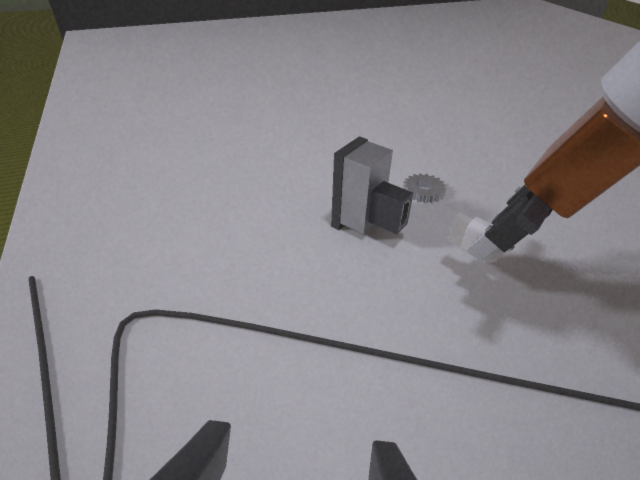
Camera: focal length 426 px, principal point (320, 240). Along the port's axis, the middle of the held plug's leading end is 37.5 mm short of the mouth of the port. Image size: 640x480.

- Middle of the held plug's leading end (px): (453, 225)
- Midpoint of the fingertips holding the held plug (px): (481, 244)
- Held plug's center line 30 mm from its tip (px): (491, 245)
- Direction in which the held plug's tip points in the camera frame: [-0.71, -0.47, 0.53]
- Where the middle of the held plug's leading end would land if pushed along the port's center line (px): (407, 206)
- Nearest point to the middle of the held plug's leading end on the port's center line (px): (450, 233)
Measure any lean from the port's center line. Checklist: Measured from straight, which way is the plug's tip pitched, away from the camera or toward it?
The tip is pitched 5.9° away from the camera.
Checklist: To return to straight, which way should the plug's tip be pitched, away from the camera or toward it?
The tip should be pitched 5.9° toward the camera.
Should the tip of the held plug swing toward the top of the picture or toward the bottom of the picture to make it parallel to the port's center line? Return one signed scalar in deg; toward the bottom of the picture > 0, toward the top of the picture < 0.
4.6
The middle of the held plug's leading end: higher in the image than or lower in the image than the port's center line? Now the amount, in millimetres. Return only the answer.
Higher, 6.1 mm
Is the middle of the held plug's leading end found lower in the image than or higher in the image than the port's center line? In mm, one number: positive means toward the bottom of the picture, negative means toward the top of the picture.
-6.1
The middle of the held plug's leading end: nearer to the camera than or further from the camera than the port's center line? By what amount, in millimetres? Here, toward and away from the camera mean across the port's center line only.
Hard to tell from this view: probably between 9.0 mm nearer and 1.0 mm further. A closer look or another angle would help.
